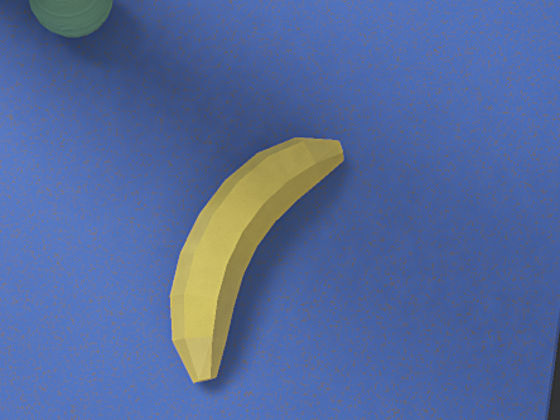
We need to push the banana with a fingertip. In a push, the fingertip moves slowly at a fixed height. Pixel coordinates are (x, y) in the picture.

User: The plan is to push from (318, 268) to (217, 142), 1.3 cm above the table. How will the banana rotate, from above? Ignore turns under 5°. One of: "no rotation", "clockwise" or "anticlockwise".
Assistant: anticlockwise
